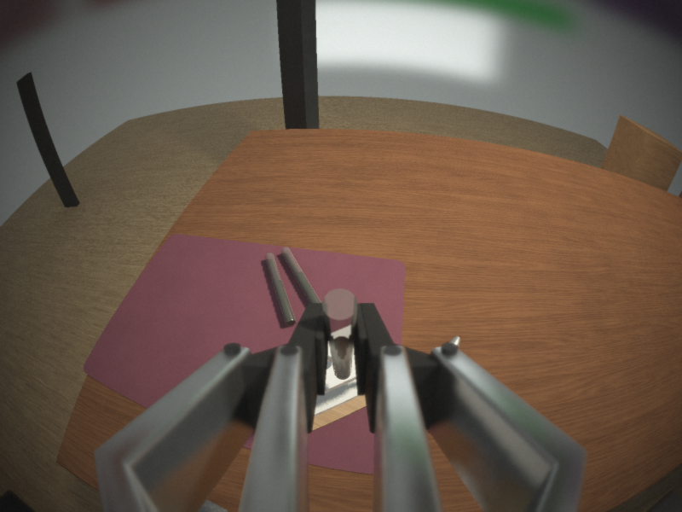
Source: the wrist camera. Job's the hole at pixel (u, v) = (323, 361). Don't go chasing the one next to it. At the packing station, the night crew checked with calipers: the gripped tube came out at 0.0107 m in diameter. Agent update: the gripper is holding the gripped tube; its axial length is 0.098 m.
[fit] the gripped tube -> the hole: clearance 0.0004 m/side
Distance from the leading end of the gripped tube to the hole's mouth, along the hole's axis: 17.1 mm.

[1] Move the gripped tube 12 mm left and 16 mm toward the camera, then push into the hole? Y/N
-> No. That move goes the wrong way. Tilt the gripped tube's top 11° away from the camera, pivoting on its lower end. Shift the gripped tube 12 mm left and 16 mm away from the camera. Then guide it straight in.

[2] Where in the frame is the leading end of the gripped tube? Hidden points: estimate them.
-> (342, 371)

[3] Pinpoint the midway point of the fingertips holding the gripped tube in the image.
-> (340, 327)

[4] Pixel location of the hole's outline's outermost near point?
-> (323, 369)

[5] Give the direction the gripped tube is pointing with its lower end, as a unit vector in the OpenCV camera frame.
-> [0.01, 0.57, 0.82]

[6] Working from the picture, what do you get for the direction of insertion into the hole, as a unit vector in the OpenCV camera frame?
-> [0.00, 0.72, 0.70]

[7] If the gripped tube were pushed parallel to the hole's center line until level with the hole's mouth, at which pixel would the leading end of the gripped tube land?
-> (342, 381)
